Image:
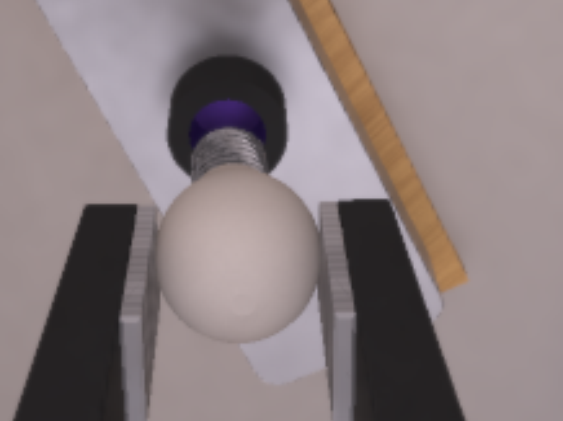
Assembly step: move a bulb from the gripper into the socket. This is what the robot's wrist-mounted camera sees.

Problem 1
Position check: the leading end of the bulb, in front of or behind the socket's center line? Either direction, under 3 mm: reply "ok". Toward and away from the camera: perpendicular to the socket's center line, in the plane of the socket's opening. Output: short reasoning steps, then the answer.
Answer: Leading end at (228, 160), socket at (227, 135)
Gap along the axis ≈ 19.1 mm
Pushed straight in, it lands at (229, 106)
Its miss has a component of 28.4 px toward the viewer
Scale that way ≈ 5.29 px/mm
Offset = 28.4 / 5.29 = 5.4 mm
So: In front
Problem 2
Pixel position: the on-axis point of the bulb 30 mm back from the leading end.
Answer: (240, 273)
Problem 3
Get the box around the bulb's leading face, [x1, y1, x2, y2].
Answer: [191, 127, 265, 193]
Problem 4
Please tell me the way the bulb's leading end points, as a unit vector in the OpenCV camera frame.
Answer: [-0.06, -0.30, 0.95]
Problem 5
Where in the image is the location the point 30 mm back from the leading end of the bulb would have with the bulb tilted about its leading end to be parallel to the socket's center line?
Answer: (227, 274)
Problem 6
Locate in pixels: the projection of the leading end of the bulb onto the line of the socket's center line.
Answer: (226, 191)
